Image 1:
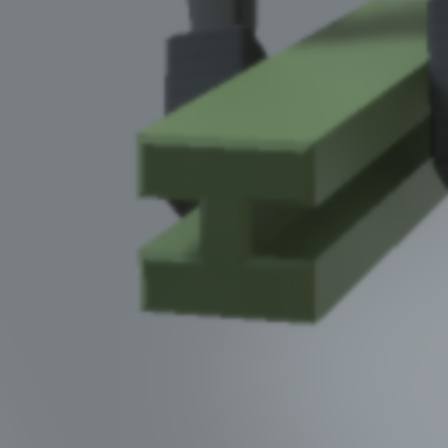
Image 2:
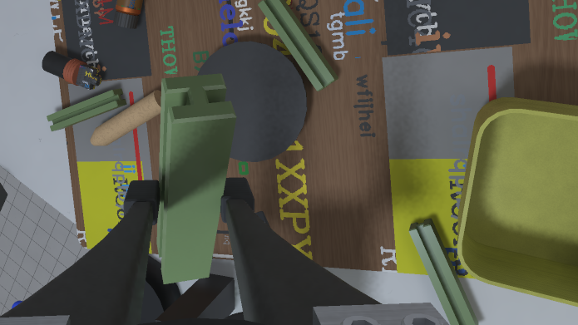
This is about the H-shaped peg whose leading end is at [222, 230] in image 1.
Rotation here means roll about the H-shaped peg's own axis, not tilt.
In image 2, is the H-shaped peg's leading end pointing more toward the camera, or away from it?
away
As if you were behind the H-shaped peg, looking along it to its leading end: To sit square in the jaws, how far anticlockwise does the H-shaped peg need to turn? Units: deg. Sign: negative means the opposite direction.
-9.5
